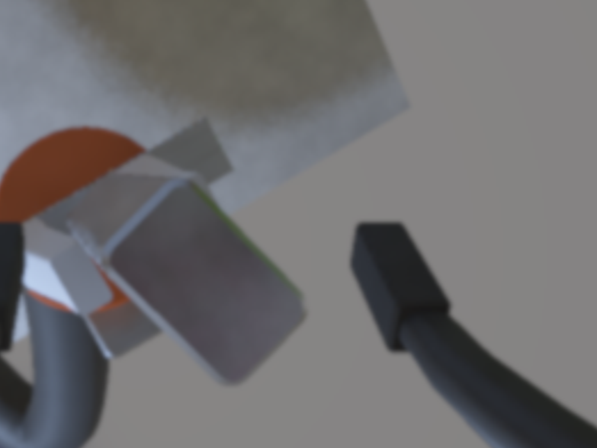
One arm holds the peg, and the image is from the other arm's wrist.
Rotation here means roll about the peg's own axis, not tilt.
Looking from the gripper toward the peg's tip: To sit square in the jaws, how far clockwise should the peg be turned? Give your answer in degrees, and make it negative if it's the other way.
-15

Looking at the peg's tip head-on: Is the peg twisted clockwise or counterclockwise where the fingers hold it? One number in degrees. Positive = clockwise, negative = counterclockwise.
-15

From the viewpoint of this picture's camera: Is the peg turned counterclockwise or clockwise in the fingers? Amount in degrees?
Counterclockwise, 15°

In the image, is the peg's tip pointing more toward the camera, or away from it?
Toward
